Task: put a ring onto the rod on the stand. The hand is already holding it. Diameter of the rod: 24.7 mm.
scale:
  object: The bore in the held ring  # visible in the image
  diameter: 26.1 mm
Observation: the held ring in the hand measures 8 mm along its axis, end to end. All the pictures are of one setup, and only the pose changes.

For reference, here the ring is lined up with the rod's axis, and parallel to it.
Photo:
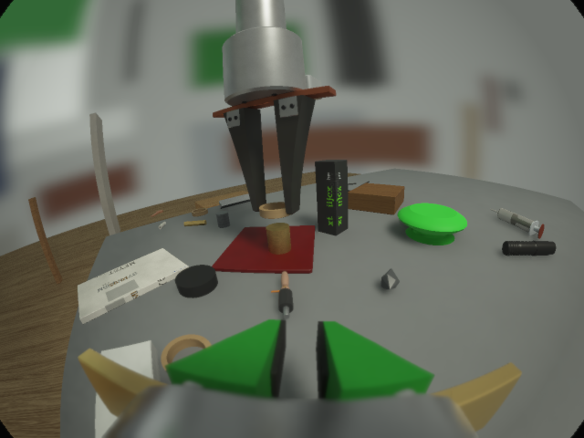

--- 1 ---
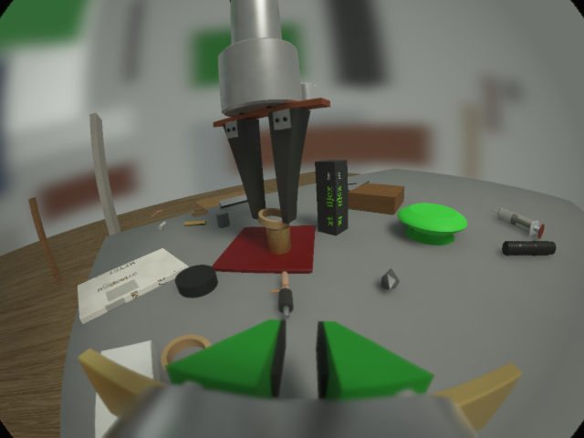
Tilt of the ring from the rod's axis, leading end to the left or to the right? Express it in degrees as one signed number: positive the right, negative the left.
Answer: -11

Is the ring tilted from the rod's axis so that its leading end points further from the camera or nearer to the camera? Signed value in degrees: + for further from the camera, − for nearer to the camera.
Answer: 9

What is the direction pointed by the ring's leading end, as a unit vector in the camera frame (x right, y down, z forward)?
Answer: [-0.13, 0.89, 0.44]

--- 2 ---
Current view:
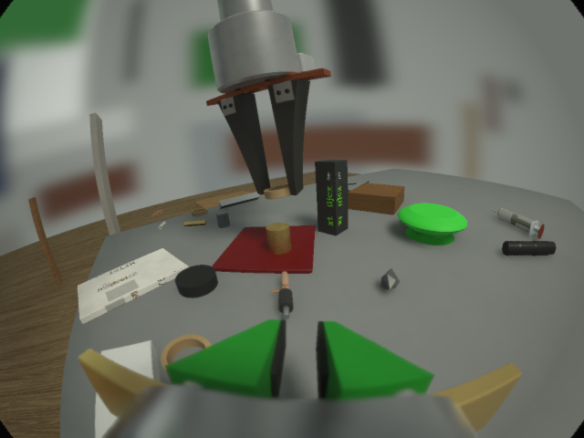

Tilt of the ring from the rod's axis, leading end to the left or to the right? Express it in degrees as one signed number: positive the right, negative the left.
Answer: 8

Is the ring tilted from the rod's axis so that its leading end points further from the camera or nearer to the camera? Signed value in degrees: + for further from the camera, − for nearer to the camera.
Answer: -2

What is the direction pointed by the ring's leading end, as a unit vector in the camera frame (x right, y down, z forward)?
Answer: [0.21, 0.93, 0.29]

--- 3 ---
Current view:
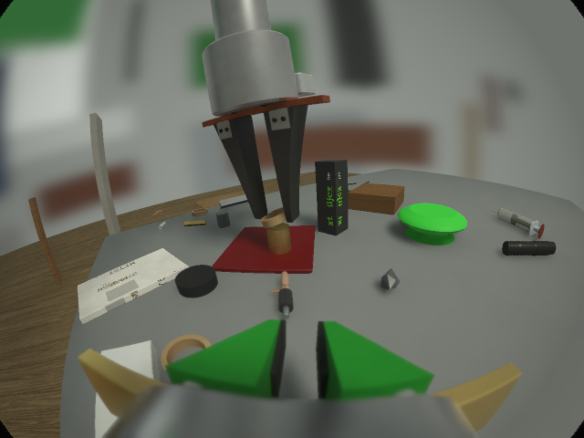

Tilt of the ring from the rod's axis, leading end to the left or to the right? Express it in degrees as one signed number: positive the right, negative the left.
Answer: 20

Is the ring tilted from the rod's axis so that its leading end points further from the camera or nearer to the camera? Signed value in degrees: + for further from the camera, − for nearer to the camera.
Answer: -4

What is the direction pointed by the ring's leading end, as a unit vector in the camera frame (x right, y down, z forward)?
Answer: [0.41, 0.87, 0.27]
